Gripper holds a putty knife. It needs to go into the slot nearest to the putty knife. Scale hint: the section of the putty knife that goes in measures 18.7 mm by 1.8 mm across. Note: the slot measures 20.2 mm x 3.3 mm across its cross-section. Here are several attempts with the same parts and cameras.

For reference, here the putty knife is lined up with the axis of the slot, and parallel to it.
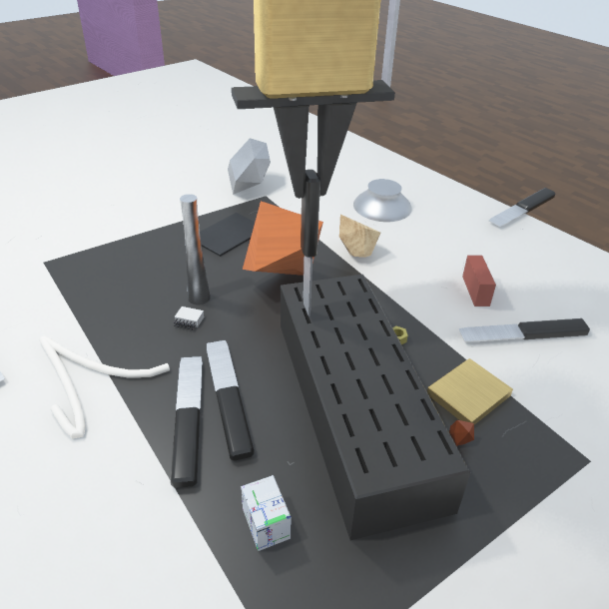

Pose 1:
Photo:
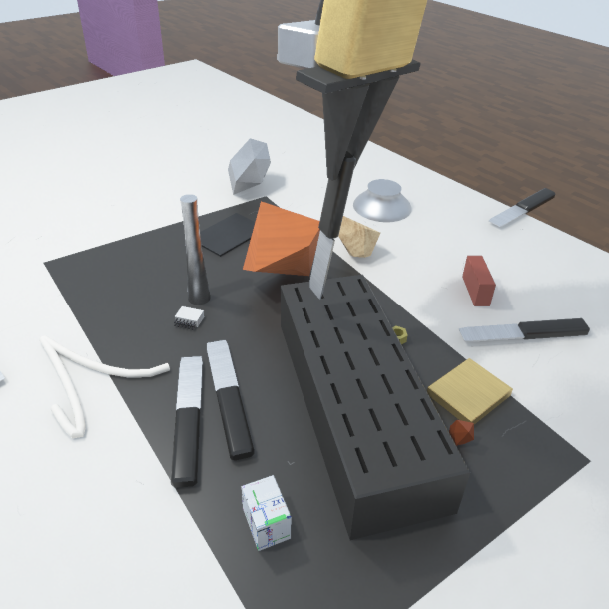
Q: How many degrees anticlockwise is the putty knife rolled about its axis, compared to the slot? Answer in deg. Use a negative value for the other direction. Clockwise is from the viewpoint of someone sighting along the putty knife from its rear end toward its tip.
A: 15
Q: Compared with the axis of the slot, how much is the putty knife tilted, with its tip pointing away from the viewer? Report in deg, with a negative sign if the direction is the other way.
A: -1
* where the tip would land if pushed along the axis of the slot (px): (314, 314)
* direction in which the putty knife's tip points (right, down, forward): [-0.18, 0.79, 0.59]

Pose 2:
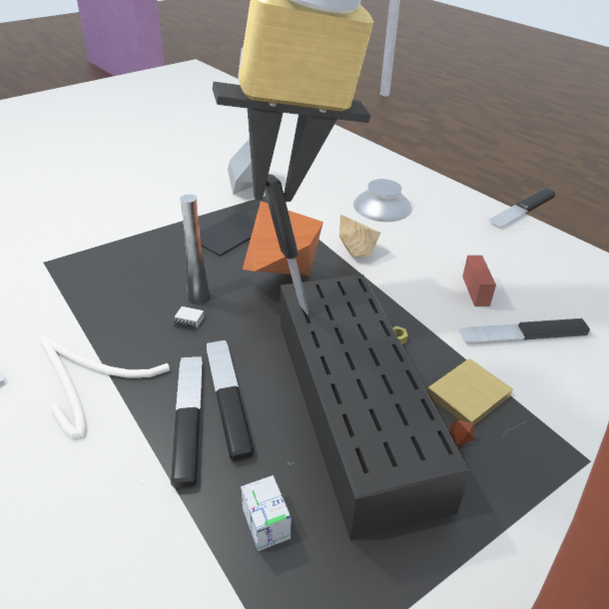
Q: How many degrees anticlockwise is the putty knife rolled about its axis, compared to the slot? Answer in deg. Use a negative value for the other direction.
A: 10
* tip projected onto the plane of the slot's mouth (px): (304, 311)
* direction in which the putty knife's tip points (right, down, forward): [0.17, 0.78, 0.60]

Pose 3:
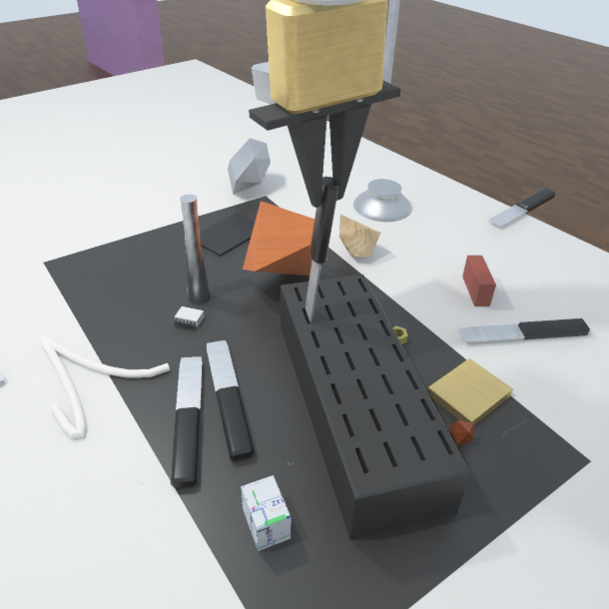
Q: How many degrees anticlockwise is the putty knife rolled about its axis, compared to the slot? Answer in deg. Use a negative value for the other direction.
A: -1
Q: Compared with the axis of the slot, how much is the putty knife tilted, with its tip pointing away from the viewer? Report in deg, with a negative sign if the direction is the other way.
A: -1
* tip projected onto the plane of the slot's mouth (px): (308, 316)
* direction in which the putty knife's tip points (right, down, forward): [-0.14, 0.80, 0.58]

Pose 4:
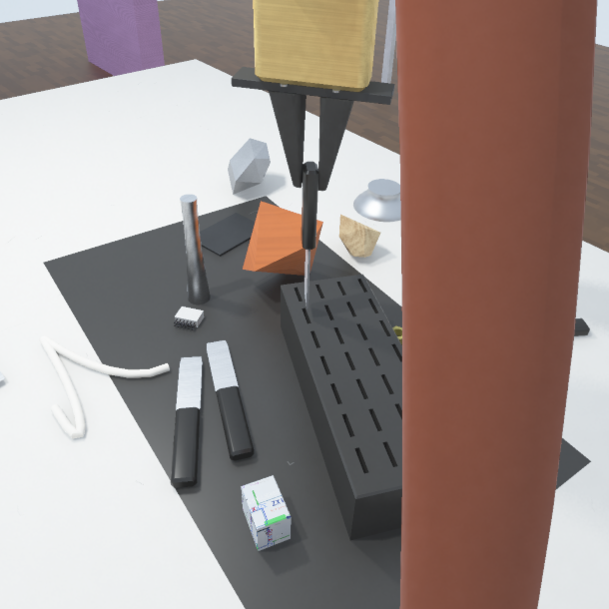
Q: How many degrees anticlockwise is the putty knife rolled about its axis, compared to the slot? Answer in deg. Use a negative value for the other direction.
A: -9
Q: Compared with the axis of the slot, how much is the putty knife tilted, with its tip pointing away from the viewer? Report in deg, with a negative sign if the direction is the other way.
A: 0
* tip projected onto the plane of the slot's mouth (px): (305, 312)
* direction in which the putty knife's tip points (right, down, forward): [-0.05, 0.79, 0.61]
